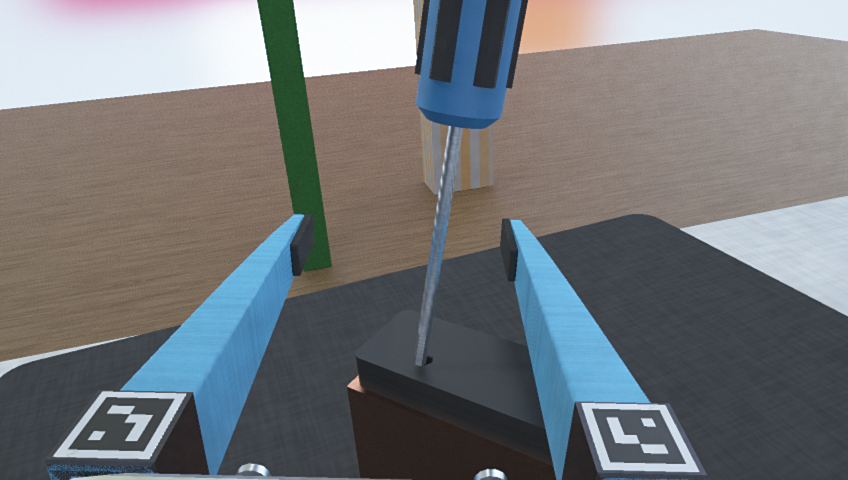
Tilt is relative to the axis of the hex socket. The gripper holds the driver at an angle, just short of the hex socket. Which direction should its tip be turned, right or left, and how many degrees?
Right, 11 degrees

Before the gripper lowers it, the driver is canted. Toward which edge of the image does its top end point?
Right

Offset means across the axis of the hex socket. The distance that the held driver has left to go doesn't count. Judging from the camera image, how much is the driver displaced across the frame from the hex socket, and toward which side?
2 mm toward the left

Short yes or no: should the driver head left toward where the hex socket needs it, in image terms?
No

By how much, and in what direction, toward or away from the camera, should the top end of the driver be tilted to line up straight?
6° toward the camera

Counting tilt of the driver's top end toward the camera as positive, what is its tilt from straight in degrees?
-6°

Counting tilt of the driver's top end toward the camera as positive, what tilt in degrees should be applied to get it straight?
6°

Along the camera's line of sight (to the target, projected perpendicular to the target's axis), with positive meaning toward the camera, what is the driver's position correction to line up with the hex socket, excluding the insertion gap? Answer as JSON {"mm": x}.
{"mm": -3}

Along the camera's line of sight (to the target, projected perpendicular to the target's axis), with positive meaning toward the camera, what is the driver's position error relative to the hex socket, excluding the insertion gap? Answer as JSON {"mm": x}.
{"mm": 3}
